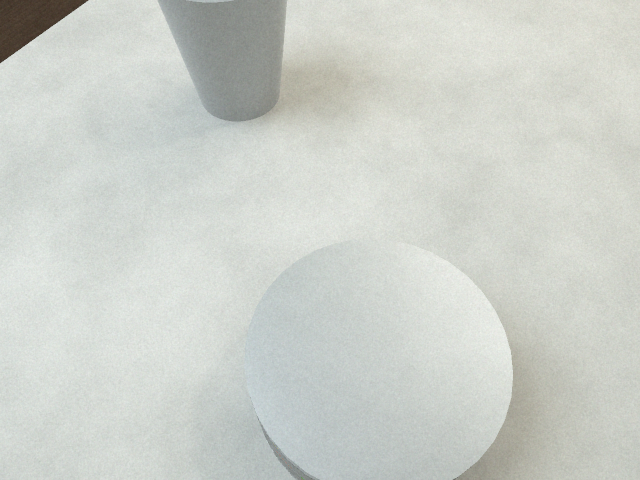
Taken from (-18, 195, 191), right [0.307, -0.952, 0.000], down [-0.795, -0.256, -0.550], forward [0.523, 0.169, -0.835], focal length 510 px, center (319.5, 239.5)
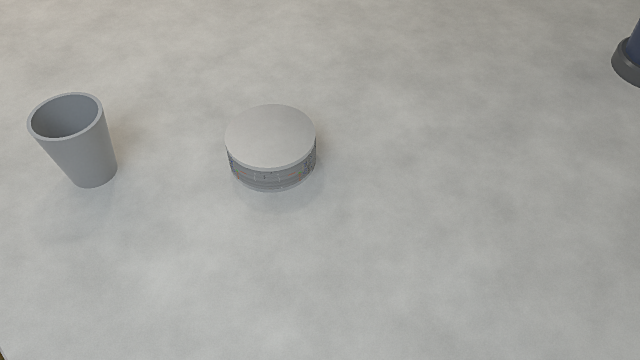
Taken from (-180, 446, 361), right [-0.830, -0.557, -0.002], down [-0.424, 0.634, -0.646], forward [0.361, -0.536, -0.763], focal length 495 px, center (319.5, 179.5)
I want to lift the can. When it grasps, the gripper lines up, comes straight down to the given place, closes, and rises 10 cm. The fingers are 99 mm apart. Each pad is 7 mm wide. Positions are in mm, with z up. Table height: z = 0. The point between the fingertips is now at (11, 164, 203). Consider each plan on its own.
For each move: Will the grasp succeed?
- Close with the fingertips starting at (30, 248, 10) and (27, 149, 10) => Yes
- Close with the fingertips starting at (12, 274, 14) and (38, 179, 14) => No
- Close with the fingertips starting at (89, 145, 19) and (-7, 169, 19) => No
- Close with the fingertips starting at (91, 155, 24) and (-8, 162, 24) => No
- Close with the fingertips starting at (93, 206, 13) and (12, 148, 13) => Yes
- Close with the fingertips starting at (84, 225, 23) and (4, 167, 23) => Yes
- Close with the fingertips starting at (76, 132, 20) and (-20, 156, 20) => No
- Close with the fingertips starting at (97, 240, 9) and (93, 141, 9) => No
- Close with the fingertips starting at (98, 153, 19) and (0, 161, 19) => No
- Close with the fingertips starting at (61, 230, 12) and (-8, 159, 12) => No
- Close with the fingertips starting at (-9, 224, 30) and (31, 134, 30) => No
